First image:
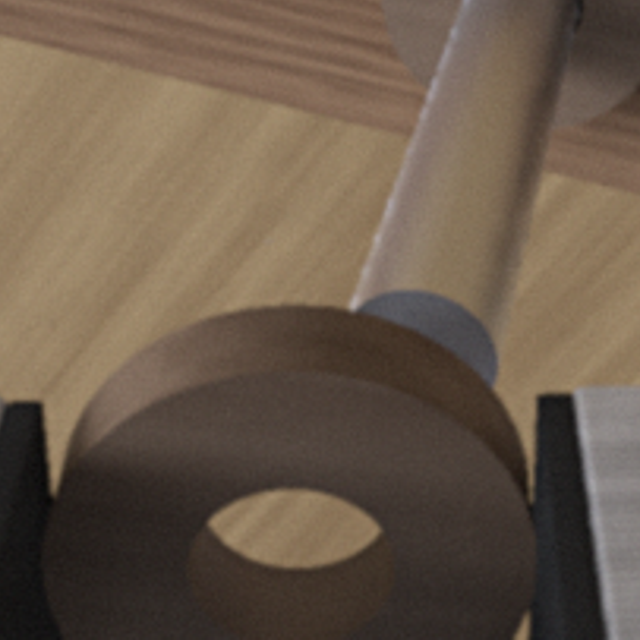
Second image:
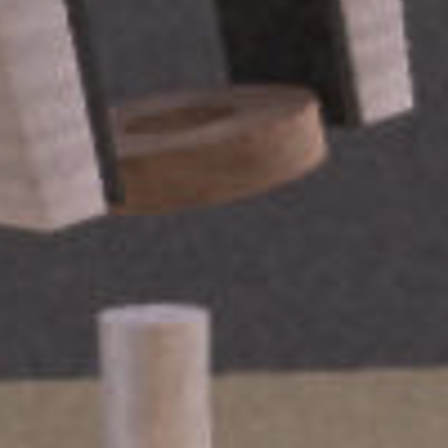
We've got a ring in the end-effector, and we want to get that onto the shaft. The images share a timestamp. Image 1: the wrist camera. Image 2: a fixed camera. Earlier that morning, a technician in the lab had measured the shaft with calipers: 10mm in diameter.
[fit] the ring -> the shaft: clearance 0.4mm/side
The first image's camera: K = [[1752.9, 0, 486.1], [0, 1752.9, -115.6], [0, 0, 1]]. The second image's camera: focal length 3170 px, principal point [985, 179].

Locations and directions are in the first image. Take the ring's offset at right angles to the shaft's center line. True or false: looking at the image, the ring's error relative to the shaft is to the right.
False
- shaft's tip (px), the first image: [417, 358]
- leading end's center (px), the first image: [297, 493]
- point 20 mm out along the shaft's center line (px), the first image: [347, 598]
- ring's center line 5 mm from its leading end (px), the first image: [292, 560]
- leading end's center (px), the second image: [190, 177]
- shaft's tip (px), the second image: [153, 314]
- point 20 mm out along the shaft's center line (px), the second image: [151, 104]
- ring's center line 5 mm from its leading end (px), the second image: [180, 126]
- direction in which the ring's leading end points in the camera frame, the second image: [0.12, 0.96, 0.26]
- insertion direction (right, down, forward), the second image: [-0.02, 0.99, 0.14]
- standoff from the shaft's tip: 12.8 mm
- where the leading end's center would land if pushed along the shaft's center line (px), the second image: [192, 309]
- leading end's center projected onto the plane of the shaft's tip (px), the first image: [347, 352]
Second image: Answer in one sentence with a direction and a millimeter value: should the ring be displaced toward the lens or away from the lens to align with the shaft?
It should be displaced 2.6 mm toward the lens.
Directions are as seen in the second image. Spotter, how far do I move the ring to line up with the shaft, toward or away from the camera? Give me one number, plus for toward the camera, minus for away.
+2.6 mm
